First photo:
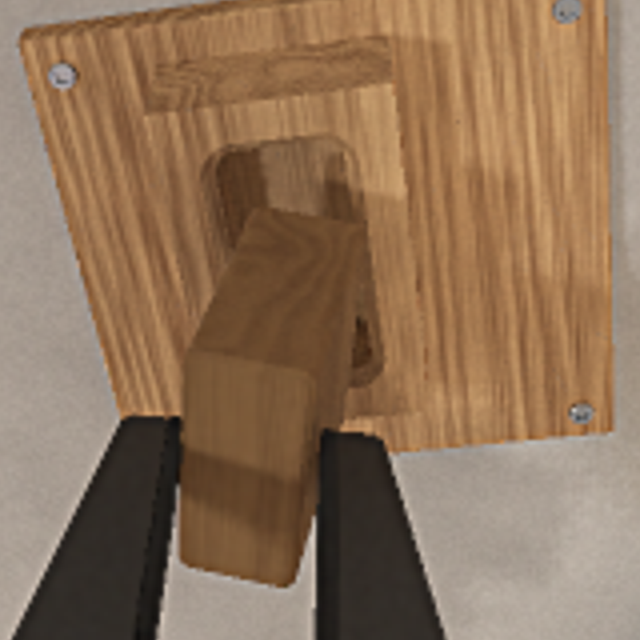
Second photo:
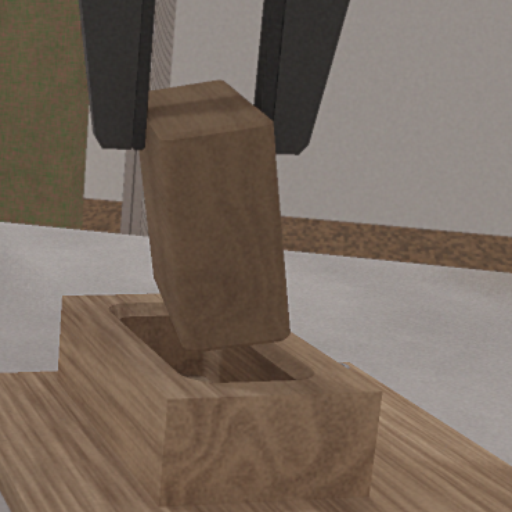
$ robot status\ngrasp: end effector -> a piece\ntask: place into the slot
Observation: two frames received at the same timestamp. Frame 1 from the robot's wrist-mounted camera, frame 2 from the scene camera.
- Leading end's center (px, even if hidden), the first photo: (300, 321)
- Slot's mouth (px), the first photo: (296, 273)
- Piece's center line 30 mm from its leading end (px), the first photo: (247, 461)
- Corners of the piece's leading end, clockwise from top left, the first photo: (257, 207), (363, 226), (338, 425), (244, 406)
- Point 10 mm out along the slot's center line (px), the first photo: (294, 311)
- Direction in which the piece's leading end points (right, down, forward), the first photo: [0.23, -0.61, 0.76]
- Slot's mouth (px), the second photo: (203, 337)
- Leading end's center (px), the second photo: (216, 306)
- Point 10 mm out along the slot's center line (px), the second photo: (208, 280)
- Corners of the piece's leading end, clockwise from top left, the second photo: (157, 278), (239, 267), (287, 340), (189, 353)
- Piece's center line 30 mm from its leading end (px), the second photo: (198, 126)
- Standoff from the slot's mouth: 6.5 mm
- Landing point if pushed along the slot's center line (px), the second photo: (213, 345)
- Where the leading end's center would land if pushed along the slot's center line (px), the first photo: (301, 296)
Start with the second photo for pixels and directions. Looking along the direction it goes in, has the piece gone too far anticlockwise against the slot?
No
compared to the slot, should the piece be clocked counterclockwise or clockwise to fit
counterclockwise
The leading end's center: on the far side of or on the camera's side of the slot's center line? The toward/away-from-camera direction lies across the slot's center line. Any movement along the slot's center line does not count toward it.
Camera's side
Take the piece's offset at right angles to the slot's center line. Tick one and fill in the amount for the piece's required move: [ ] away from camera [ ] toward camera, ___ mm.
Away from camera, 3.5 mm
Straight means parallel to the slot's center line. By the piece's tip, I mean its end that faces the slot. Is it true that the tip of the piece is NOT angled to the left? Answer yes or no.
yes
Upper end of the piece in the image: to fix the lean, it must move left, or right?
right
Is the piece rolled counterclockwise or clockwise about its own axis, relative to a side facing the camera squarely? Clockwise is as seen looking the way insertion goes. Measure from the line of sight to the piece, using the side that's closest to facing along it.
Counterclockwise
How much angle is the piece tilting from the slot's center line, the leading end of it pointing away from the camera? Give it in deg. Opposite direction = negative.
6
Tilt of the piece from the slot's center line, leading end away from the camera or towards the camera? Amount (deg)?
Away, 6°
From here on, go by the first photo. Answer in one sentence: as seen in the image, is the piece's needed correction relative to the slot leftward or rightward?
Its needed correction is leftward.
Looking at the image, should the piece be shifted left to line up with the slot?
Yes
